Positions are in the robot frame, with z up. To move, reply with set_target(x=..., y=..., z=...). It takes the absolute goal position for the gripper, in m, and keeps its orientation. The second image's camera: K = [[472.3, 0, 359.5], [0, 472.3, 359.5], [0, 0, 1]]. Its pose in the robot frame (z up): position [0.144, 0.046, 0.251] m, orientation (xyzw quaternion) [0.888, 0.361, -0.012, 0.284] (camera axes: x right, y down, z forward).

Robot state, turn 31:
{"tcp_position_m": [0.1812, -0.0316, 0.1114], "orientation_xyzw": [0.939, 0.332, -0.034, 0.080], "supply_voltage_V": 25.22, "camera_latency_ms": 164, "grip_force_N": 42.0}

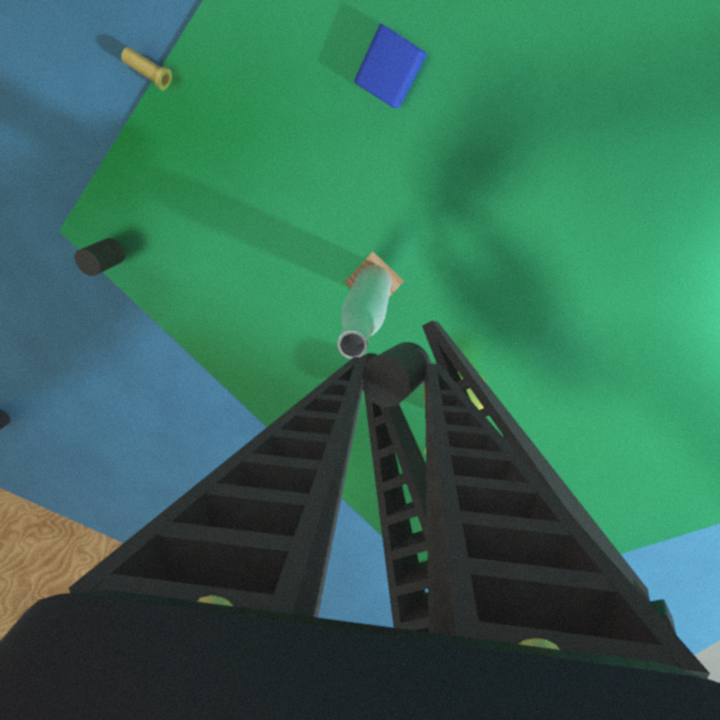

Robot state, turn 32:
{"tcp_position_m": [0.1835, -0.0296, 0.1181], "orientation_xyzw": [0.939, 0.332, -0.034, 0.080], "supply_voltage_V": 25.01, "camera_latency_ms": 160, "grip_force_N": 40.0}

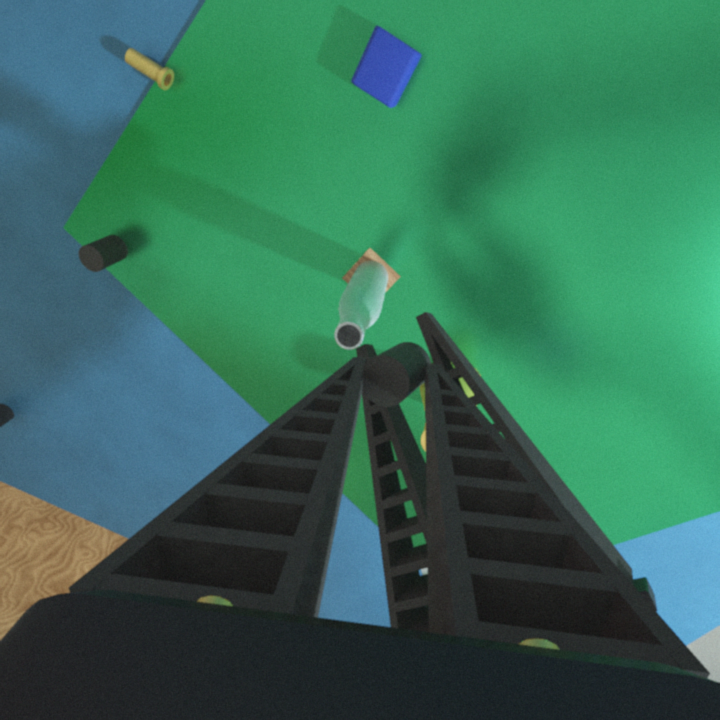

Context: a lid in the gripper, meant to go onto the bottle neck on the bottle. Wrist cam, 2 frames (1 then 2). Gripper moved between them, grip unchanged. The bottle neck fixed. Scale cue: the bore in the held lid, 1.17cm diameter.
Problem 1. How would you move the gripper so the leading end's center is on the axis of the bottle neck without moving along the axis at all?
set_target(x=0.1629, y=-0.0404, z=0.1201)
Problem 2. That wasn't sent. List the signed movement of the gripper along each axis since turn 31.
[0.0023, 0.0020, 0.0067]
